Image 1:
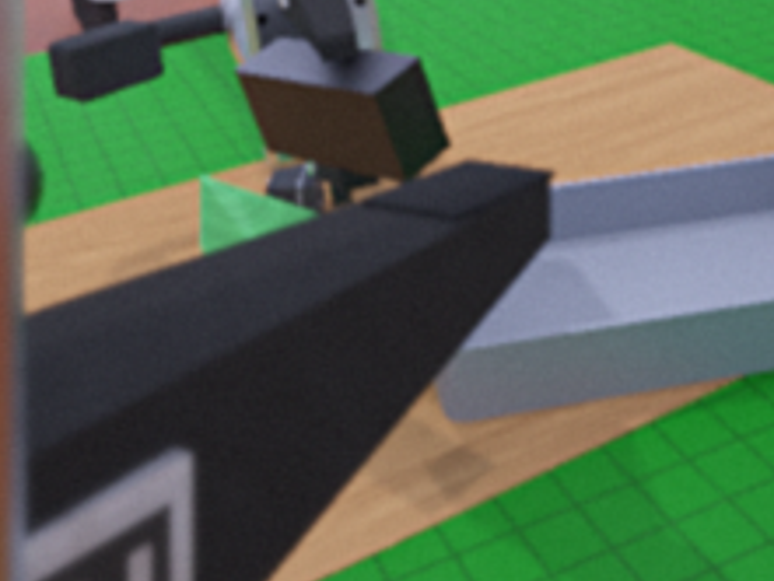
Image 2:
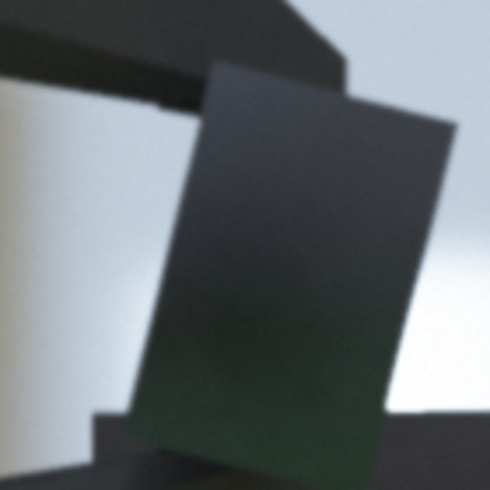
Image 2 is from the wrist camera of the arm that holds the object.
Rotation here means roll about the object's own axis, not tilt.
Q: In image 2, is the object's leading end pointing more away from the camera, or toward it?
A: away
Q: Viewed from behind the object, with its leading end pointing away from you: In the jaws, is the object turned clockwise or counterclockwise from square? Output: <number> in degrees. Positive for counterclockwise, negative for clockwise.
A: -14.1
